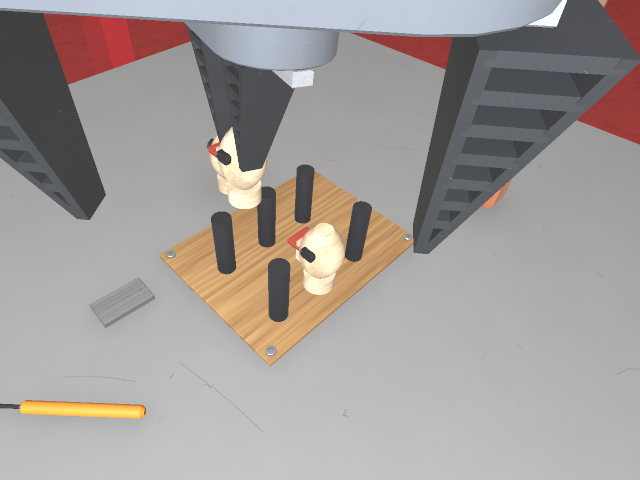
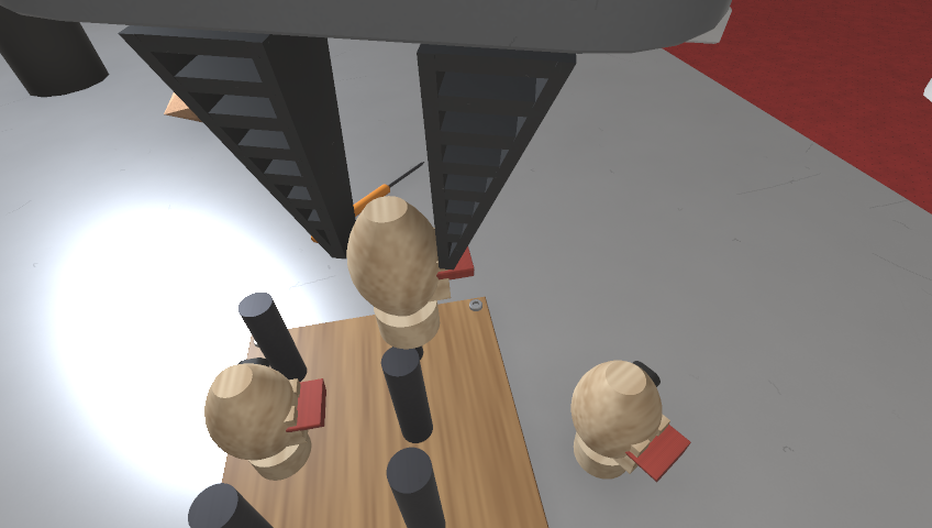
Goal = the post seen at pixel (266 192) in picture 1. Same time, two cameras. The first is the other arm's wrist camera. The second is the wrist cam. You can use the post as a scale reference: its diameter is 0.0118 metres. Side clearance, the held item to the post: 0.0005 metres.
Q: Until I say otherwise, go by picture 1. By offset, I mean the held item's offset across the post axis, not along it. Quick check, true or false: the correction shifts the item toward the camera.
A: False
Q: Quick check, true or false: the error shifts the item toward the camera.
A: True
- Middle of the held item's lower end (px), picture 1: (245, 198)
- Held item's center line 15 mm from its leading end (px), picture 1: (243, 178)
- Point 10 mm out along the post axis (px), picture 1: (266, 179)
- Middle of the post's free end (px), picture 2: (400, 360)
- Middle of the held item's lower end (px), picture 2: (409, 324)
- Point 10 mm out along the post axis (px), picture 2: (395, 340)
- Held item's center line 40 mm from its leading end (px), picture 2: (390, 231)
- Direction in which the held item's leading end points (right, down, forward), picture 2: [0.05, 0.72, 0.69]
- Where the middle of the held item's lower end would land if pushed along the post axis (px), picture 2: (410, 325)
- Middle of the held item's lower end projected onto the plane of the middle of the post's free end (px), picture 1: (245, 198)
